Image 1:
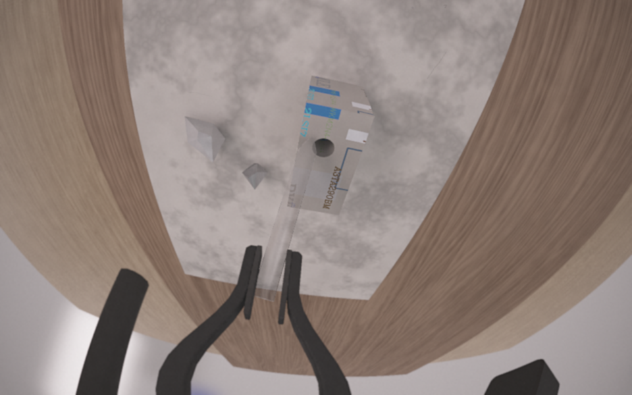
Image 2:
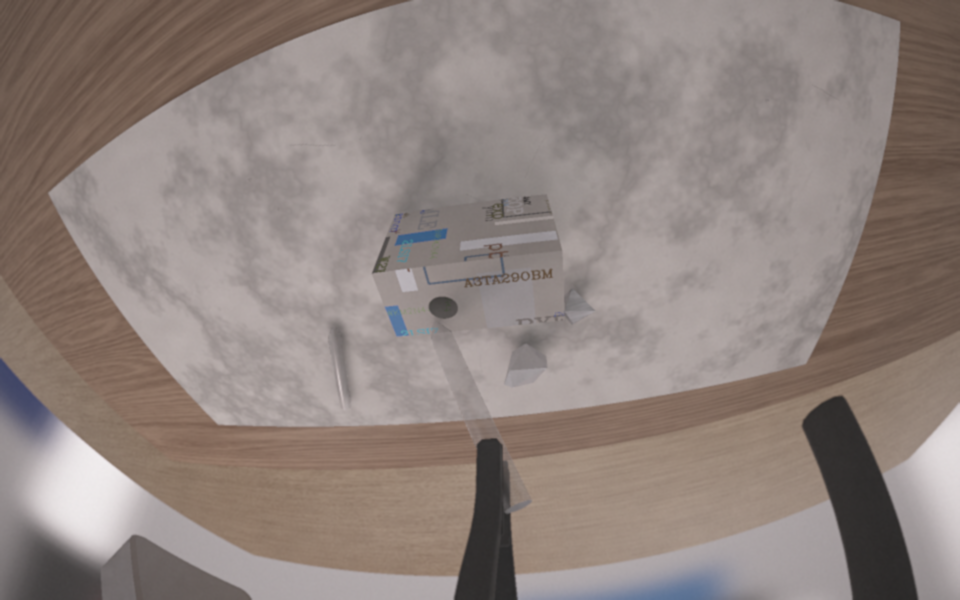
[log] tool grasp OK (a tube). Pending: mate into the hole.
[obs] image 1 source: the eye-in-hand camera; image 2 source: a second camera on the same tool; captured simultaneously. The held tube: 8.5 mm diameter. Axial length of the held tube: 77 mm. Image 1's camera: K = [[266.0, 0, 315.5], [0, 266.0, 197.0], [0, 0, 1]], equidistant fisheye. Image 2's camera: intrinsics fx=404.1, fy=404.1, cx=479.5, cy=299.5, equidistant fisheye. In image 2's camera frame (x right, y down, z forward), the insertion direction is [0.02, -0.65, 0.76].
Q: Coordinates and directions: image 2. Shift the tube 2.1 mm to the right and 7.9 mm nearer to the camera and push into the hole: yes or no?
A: No. Swing the tube's tail end 23° to the left, pivoting on its tip. Then make that move, and push it straight in.
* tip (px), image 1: [311, 138]
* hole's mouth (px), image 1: [323, 147]
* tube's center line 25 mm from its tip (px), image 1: [298, 181]
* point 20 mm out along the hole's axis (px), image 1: [322, 171]
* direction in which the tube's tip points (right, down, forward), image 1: [0.23, -0.87, 0.44]
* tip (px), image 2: [435, 323]
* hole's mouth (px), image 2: [443, 307]
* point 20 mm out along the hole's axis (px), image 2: [438, 346]
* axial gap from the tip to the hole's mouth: 0.6 mm
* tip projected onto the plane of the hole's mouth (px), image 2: [435, 322]
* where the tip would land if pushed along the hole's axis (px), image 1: [311, 137]

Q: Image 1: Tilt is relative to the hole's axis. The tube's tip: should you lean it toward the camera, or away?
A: away

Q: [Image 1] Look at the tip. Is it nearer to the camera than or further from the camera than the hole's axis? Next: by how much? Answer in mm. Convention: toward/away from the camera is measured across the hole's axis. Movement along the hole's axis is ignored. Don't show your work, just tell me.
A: 5.4 mm nearer

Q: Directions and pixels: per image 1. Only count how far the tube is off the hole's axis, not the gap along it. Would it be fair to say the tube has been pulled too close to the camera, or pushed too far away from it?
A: pulled
